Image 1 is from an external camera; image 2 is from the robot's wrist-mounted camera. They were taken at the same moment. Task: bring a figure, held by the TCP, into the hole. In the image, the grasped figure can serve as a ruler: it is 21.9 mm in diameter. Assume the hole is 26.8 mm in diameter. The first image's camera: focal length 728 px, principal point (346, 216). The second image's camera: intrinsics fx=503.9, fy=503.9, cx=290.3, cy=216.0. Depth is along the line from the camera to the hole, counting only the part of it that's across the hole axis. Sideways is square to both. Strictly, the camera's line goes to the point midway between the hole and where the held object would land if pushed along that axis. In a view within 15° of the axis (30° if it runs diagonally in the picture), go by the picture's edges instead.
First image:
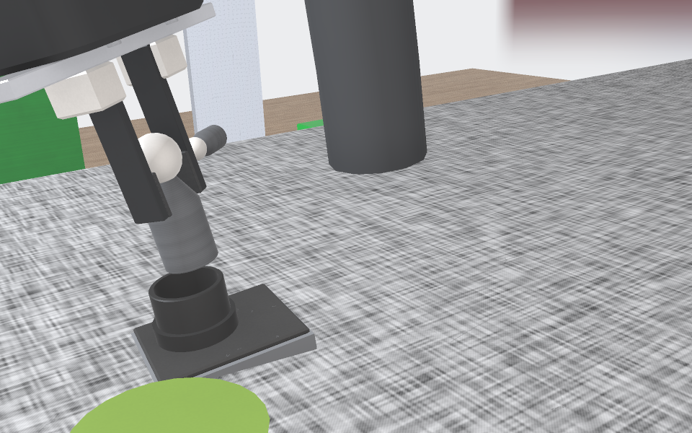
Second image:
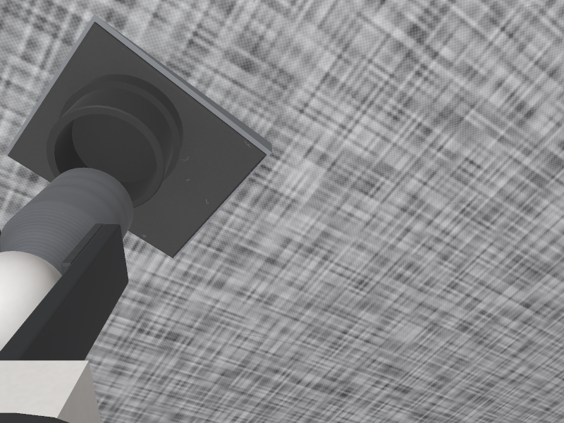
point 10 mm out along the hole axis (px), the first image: (180, 260)
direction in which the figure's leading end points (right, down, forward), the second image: [-0.03, -0.42, 0.91]
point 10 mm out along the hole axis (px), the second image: (95, 178)
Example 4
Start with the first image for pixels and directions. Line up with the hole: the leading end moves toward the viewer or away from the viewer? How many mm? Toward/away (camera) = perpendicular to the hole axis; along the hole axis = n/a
away, 7 mm
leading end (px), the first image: (192, 261)
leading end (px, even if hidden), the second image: (90, 207)
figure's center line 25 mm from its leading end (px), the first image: (172, 204)
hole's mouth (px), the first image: (185, 282)
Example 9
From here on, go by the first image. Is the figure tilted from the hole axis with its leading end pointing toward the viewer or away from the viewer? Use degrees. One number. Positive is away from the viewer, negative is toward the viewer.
-3
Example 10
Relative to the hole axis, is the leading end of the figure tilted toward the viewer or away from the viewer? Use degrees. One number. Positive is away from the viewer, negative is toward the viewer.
-3
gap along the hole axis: 11 mm
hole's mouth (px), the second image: (106, 161)
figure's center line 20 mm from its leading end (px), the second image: (61, 243)
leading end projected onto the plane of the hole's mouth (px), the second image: (102, 187)
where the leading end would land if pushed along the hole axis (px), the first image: (198, 286)
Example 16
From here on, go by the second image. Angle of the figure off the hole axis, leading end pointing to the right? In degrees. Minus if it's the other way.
4
